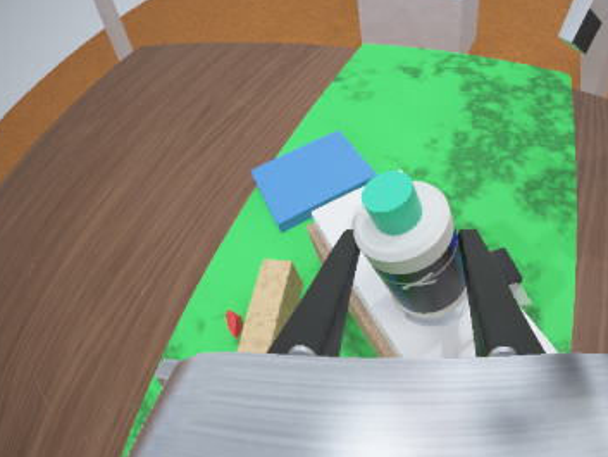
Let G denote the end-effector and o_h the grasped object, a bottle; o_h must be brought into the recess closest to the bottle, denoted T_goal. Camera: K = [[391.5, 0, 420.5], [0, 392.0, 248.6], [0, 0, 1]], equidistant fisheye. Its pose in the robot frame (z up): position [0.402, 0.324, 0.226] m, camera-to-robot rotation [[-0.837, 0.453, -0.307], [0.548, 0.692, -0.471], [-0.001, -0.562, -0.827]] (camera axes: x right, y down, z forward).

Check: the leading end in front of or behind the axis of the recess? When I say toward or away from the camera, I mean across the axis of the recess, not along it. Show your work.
Leading end at (432, 284), recess at (432, 289)
Gap along the axis ≈ 14.8 mm
Pushed straight in, it lands at (431, 300)
Its miss has a component of 11.4 px toward the viewer
Scale that way ≈ 1.94 px/mm
Offset = 11.4 / 1.94 = 5.9 mm
=> in front
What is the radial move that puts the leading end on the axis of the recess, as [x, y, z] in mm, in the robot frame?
[-3.7, -4.6, 0.0]
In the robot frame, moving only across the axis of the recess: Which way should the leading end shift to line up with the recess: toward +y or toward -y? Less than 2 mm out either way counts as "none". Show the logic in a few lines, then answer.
Move to the right ≈ 0.2 mm, along [-0.80, 0.60, 0.00]
Move away from the viewer ≈ 5.9 mm, along [-0.60, -0.80, 0.00]
y: 0.2 × 0.6 + 5.9 × -0.8 = -4.6 mm
=> -y
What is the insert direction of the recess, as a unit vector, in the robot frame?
[0.00, 0.00, -1.00]
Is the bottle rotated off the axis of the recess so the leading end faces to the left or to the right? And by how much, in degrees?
right, 14 deg
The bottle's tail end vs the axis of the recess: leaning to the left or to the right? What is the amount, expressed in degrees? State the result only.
left, 14 deg
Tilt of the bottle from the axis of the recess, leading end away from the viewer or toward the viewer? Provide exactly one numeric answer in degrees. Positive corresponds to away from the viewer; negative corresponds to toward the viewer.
2
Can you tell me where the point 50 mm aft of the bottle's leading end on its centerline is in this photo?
(397, 212)
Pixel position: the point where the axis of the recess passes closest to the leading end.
(433, 272)
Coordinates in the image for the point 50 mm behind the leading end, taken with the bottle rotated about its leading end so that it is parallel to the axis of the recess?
(436, 207)
